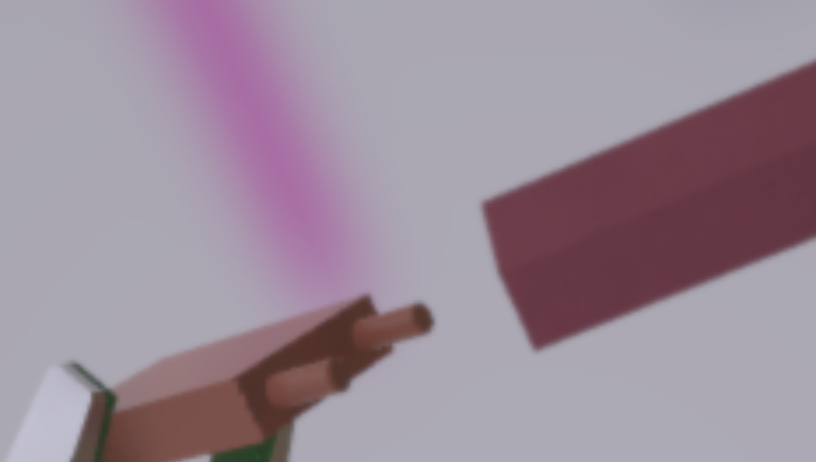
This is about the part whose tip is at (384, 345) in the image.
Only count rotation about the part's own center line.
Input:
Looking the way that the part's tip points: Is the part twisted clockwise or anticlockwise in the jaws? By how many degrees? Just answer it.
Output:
clockwise, 23°
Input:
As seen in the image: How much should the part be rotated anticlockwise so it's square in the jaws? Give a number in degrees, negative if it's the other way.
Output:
-23
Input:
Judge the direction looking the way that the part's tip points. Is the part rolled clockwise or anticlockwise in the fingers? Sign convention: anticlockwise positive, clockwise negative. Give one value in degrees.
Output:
-23
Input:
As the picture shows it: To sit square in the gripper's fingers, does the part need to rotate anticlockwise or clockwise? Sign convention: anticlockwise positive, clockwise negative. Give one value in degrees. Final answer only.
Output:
-23
